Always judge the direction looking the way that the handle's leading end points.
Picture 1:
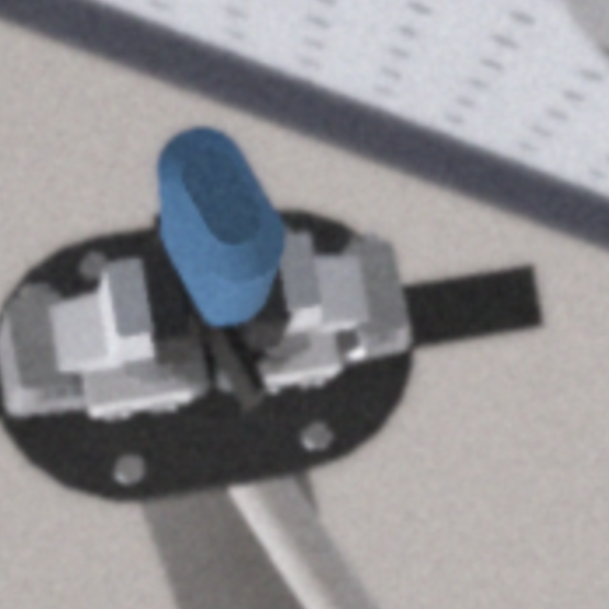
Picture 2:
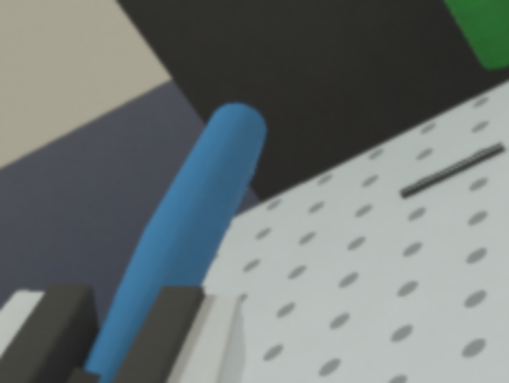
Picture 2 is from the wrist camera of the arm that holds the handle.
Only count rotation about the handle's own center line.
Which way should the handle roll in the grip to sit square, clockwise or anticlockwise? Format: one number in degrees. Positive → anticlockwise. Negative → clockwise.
20

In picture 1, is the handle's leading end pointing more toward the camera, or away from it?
Toward
